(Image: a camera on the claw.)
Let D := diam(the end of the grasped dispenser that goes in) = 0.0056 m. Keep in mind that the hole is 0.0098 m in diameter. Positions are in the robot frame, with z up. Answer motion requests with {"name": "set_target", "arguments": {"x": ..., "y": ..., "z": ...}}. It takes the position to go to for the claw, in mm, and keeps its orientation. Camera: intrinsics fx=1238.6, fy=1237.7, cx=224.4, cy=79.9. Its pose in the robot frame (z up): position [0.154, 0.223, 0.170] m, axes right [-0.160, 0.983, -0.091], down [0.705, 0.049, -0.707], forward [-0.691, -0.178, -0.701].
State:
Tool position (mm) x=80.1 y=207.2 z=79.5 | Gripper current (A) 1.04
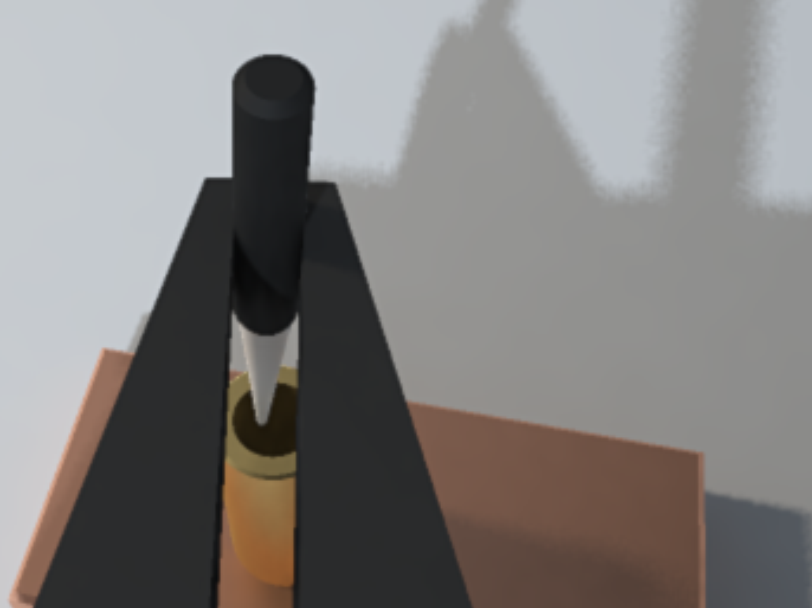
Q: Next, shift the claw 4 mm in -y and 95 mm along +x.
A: {"name": "set_target", "arguments": {"x": 175.1, "y": 203.2, "z": 79.5}}
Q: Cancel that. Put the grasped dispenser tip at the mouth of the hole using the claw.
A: {"name": "set_target", "arguments": {"x": 78.8, "y": 208.3, "z": 77.7}}
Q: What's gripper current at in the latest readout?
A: 1.04 A
